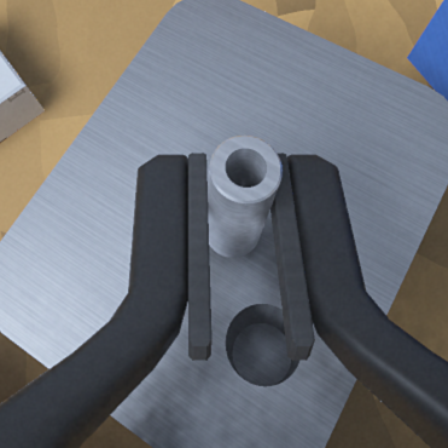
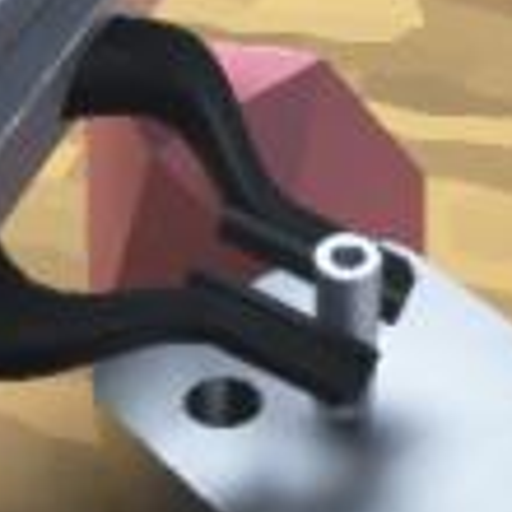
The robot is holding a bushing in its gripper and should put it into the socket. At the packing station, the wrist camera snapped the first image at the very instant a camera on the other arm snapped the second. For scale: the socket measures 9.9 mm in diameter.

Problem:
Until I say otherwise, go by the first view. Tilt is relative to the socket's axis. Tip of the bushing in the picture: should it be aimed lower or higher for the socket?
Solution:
higher
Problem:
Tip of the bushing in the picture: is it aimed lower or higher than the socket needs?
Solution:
lower
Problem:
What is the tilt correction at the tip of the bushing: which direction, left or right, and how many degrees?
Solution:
Right, 6°
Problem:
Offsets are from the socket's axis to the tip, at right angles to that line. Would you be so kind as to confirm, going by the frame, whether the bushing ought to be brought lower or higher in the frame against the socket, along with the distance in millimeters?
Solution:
Lower, 14.3 mm
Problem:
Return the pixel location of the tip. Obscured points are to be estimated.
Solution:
(232, 229)
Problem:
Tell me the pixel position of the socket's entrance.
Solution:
(263, 344)
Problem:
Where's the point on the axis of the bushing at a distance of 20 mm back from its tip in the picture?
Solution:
(243, 177)
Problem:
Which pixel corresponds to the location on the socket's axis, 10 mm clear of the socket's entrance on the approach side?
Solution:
(264, 338)
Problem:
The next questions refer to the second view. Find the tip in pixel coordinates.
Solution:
(343, 396)
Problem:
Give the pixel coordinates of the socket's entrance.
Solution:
(223, 402)
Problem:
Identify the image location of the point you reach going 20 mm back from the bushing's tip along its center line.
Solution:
(347, 274)
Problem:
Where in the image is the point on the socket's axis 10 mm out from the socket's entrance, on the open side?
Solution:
(220, 338)
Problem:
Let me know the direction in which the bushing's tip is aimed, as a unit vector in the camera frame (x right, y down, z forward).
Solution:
[0.07, 0.61, 0.79]
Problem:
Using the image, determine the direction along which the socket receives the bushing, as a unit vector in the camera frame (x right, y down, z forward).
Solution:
[0.08, 0.69, 0.72]
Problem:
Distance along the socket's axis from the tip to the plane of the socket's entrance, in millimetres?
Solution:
2.3 mm
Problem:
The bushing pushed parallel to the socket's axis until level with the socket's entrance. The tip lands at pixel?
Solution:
(343, 410)
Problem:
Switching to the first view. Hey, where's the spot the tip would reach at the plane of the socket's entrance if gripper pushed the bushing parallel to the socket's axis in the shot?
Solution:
(232, 233)
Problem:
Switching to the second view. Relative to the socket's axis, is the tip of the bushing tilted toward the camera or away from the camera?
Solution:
Away
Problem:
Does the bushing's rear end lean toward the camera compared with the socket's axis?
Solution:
Yes
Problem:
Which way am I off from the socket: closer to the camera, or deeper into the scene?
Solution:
Closer to the camera.
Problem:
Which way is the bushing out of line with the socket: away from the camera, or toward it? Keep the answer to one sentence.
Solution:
It is out of line toward the camera.
